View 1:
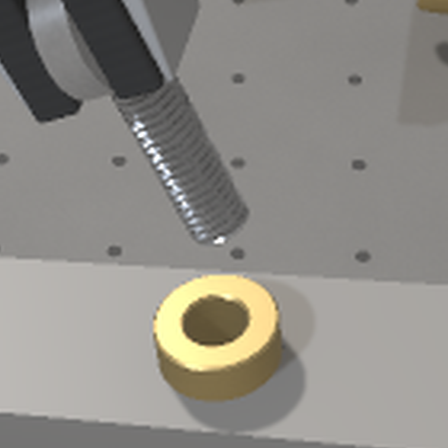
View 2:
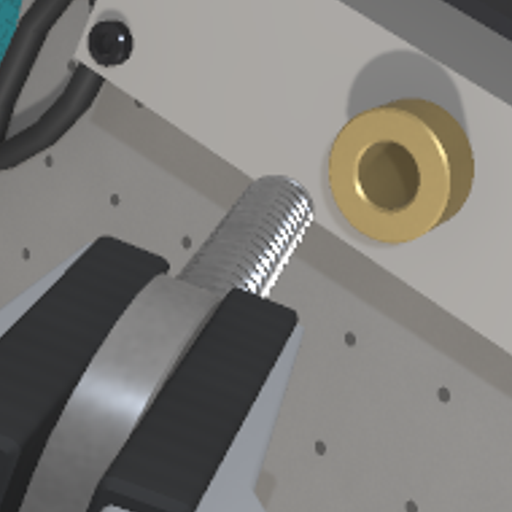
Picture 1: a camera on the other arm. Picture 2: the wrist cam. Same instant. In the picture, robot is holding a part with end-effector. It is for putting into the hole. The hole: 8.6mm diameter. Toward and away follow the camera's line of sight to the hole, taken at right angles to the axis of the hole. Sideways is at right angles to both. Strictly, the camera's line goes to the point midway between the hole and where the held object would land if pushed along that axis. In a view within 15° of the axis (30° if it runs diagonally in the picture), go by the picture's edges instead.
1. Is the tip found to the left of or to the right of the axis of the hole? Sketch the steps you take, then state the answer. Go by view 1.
Tip at (221, 225), hole at (215, 320)
Gap along the axis ≈ 18.3 mm
Pushed straight in, it lands at (232, 321)
Its miss has a component of 17.1 px right
Scale that way ≈ 7.48 px/mm
Offset = 17.1 / 7.48 = 2.3 mm
Answer: Right

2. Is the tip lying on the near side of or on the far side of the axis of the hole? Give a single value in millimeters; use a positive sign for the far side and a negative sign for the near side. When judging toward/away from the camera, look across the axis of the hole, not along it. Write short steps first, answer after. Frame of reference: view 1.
View 1: tip at (221, 225), hole at (215, 320)
View 2: tip at (278, 206), hole at (386, 176)
Let g be the gap along the axis, d the offset away from view 1's camera, and s the offset to the right in view 1
s ≈ 2.3 mm
In view 1 it looks 11.6 mm out along the axis: 0.66 g + 0.75 d - 0.01 s = 11.6
In view 2 it looks -1.9 mm across the axis (down is positive): 0.8 d - 0.59 s = -1.9
Solving: g = 18.4 mm, d = -0.7 mm
Answer: -0.7

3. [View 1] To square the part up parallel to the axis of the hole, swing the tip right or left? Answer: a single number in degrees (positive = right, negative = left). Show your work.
Tip at (221, 225)
20 mm back along its center line: (152, 101)
If it were straight, that would be at (207, 103)
The difference has a component of 54.5 px left
At about 8.62 px/mm, that's 54.5 / 8.62 = 6.3 mm
Its rear end leans asin(6.3 / 20) = 18° that way, so its tip points right
Answer: -18

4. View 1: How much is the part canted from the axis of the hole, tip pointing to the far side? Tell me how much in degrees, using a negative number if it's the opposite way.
-10
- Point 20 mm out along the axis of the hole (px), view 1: (201, 214)
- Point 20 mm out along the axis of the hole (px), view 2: (286, 222)
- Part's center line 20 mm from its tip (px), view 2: (201, 317)
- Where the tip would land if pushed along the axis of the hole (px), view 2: (371, 166)

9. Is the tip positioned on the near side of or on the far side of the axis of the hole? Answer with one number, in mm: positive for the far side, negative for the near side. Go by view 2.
1.5

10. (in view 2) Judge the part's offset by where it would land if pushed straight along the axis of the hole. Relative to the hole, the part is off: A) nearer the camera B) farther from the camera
B

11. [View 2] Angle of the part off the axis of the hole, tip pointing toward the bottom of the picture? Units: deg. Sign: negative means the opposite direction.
-19
